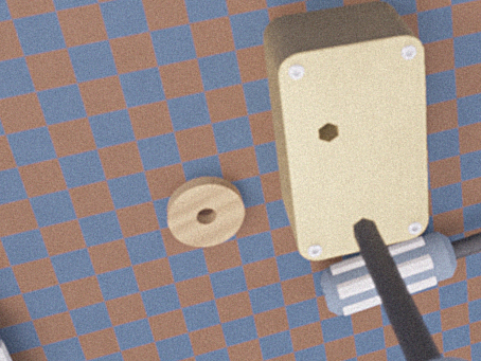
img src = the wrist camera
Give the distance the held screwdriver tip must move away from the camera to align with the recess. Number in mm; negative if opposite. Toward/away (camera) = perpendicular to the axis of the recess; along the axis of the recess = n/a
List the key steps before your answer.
Tip at (363, 227), recess at (328, 132)
Gap along the axis ≈ 45.8 mm
Pushed straight in, it lands at (326, 141)
Its miss has a component of 6.8 px further from the camera
Scale that way ≈ 2.62 px/mm
Offset = 6.8 / 2.62 = 2.6 mm
=> -2.6

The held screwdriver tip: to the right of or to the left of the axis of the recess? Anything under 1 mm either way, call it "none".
Left

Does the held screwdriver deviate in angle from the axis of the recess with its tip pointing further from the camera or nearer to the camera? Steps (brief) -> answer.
If it were straight, the held screwdriver would be seen about 40° from end-on
It's seen about 31° from end-on
Its tail end leans 40 - 31 = 9° nearer to the camera, so its tip points further from the camera
=> Further
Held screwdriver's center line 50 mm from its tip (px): (414, 338)
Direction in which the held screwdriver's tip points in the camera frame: [-0.24, -0.29, 0.93]
